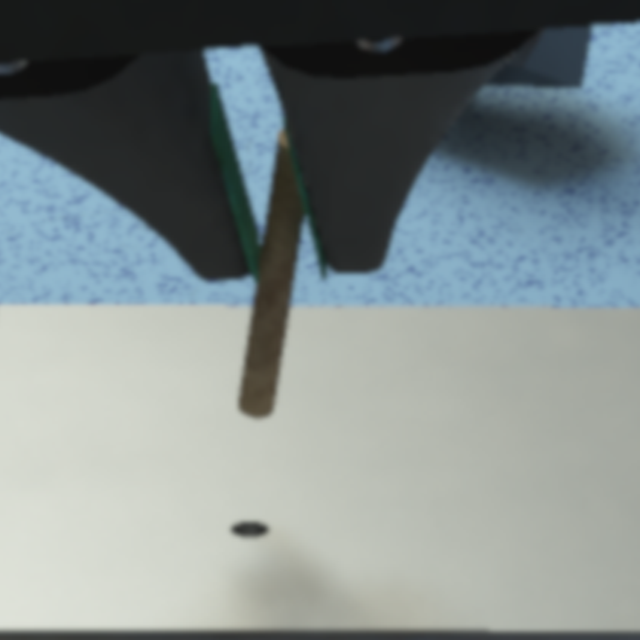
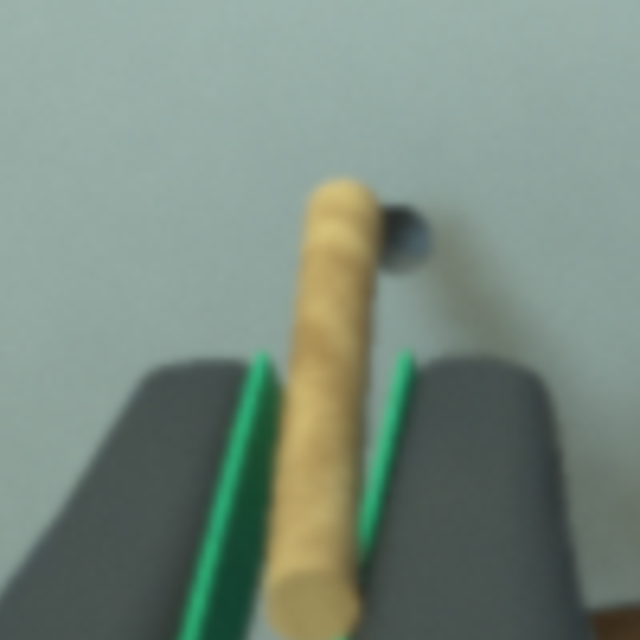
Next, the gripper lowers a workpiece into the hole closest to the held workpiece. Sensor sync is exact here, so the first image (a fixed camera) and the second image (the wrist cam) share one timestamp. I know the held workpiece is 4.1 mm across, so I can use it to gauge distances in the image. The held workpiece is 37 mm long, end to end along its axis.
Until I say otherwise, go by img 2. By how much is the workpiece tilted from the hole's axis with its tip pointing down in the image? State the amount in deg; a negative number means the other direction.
-16.0
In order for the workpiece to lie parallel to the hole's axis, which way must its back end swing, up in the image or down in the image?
Up
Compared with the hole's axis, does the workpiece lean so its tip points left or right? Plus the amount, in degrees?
Left, 8.1 deg
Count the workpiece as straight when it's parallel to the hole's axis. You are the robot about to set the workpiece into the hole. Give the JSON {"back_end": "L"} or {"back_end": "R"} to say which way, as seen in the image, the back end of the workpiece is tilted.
{"back_end": "R"}
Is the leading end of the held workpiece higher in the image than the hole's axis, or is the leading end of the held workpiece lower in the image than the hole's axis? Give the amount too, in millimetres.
Higher, 4.3 mm
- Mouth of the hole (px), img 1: (249, 529)
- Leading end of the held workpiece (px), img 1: (255, 406)
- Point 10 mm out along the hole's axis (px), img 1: (250, 447)
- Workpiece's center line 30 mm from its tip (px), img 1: (289, 190)
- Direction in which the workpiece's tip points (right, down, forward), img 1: [-0.12, 0.73, 0.67]
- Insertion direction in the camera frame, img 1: [-0.01, 0.90, 0.44]
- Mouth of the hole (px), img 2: (396, 240)
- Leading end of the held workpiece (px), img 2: (343, 214)
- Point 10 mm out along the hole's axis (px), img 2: (361, 279)
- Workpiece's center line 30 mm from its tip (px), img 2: (317, 521)
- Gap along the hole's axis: 13.0 mm
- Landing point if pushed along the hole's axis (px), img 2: (391, 167)
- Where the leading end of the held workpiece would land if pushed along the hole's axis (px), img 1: (254, 512)
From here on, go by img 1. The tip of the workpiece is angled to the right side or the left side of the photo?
It is angled to the left side.
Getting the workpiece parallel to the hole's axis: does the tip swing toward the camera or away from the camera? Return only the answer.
Toward
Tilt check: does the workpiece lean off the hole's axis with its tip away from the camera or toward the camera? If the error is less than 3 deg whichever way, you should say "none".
Away
